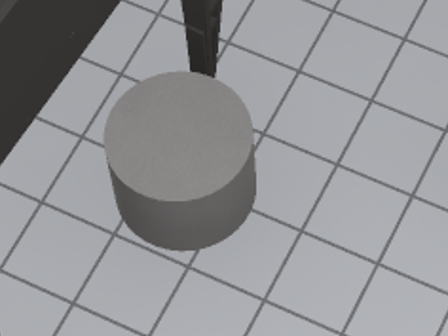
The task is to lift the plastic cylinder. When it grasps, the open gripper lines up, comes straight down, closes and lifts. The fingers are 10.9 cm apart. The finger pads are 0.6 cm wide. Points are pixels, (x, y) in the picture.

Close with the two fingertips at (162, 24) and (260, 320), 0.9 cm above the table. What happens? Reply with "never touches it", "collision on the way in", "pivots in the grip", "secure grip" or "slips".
secure grip
